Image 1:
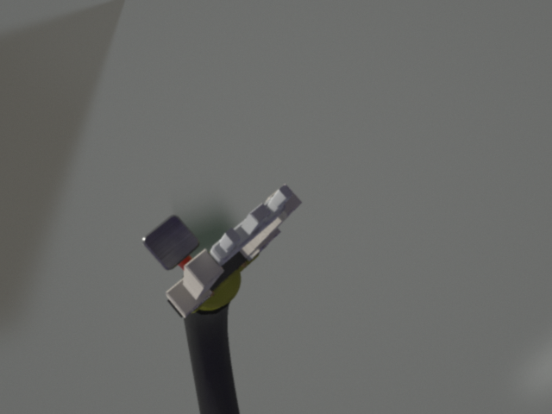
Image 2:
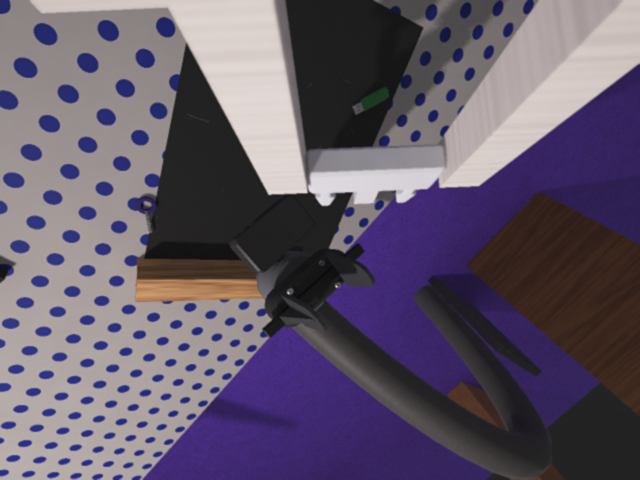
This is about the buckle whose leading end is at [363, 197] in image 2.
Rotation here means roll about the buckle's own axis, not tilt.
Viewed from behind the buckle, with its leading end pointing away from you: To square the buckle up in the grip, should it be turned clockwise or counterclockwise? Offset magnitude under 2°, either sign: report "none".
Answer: none
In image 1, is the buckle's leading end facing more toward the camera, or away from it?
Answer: toward
